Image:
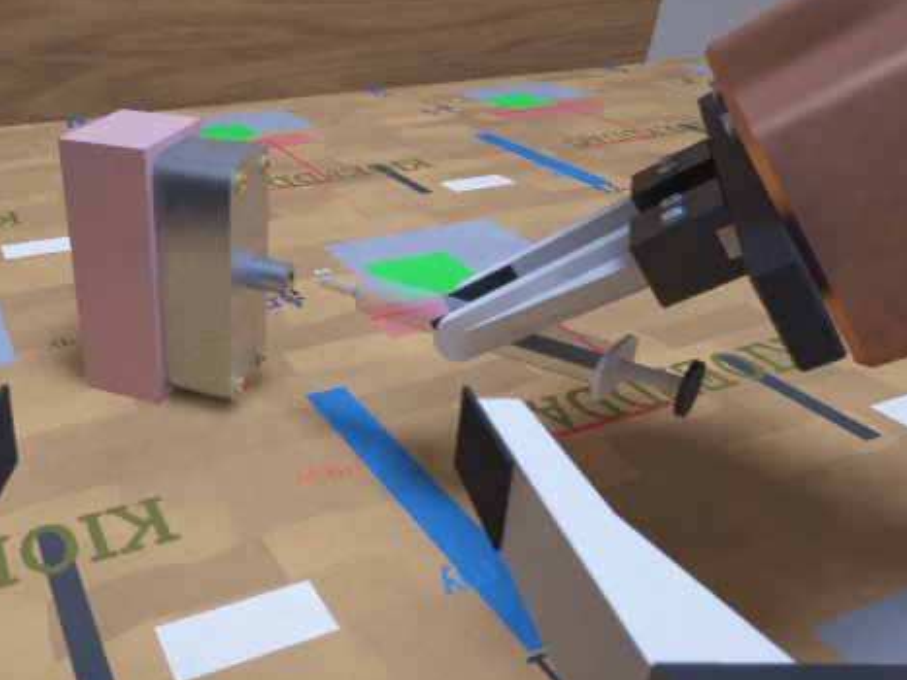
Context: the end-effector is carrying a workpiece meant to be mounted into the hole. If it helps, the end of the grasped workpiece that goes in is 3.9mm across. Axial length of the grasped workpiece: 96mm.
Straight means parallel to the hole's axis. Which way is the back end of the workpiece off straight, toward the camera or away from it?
Toward the camera, by 20°.

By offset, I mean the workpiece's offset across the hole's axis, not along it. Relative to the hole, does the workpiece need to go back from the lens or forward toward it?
Back from the lens, 3.7 mm.

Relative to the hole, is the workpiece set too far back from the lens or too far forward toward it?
Too far forward toward the lens, 3.7 mm.

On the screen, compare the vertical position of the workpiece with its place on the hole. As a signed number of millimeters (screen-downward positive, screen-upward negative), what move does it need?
+1.1 mm

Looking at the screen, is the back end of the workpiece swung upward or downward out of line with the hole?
downward

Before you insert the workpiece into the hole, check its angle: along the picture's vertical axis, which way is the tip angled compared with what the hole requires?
Up
